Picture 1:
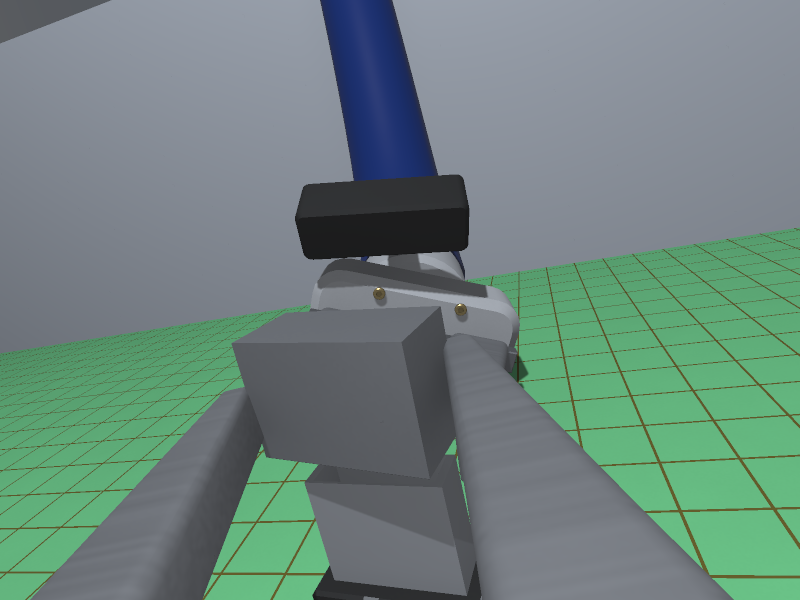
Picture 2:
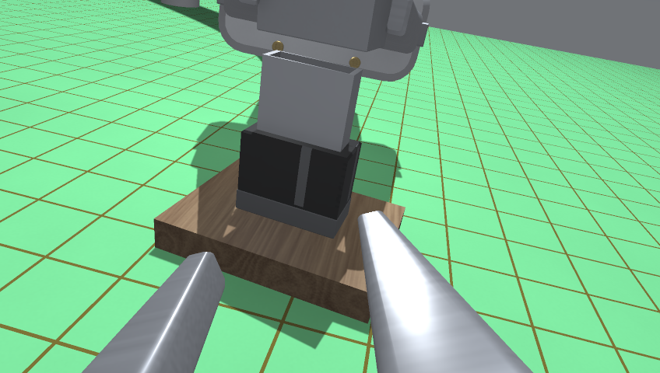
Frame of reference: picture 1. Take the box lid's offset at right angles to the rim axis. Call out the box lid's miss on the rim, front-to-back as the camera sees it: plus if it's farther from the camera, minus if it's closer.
-1 mm

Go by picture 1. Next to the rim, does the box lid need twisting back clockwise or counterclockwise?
counterclockwise

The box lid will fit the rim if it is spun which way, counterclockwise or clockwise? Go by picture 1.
counterclockwise

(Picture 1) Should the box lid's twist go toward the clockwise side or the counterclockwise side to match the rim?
counterclockwise

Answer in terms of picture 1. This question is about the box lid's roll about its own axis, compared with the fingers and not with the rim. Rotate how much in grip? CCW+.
+24°

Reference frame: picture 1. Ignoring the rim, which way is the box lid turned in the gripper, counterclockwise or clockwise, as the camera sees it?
It's turned clockwise in the gripper.

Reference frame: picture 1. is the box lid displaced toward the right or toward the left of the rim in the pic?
toward the left

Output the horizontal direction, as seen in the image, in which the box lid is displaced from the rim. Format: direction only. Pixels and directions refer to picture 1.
left

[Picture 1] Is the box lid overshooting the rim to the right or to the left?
left
